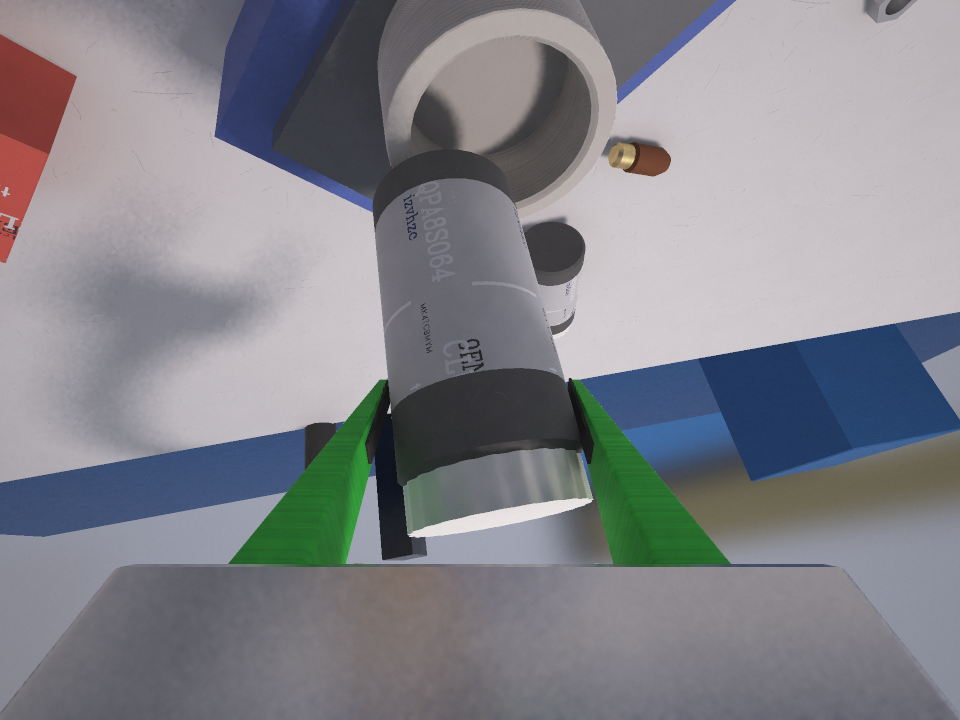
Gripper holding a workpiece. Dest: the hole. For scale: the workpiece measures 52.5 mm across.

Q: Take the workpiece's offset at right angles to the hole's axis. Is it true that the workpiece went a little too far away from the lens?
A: Yes
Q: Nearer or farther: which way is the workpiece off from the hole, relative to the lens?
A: Farther
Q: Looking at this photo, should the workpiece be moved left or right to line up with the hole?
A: It should be moved right.
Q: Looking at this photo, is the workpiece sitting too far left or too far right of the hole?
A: It's sitting too far left.
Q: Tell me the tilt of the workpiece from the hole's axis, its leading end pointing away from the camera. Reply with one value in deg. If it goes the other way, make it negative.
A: 0
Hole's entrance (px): (502, 142)
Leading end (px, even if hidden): (443, 205)
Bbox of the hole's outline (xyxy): [411, 43, 592, 210]
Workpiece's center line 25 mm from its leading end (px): (452, 258)
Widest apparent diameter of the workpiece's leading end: 128 px
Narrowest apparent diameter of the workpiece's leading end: 97 px
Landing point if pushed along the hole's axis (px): (441, 198)
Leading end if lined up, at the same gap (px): (504, 150)
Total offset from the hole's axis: 31.2 mm
